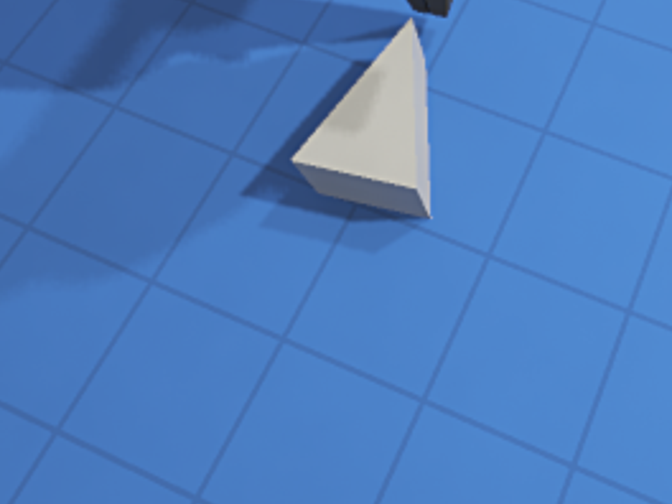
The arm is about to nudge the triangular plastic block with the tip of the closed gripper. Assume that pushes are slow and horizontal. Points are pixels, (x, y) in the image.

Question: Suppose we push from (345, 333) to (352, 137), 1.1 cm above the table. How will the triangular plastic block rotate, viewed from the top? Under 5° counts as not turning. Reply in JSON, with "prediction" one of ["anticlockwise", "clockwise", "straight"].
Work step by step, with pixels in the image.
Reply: In the image, it goes mostly up.
The center of mass is at (383, 137). Projected to the push's height, it's at (386, 142).
The push's line passes left of the center of mass.
Pushing up, left of the center of mass, turns it clockwise.
Answer: {"prediction": "clockwise"}
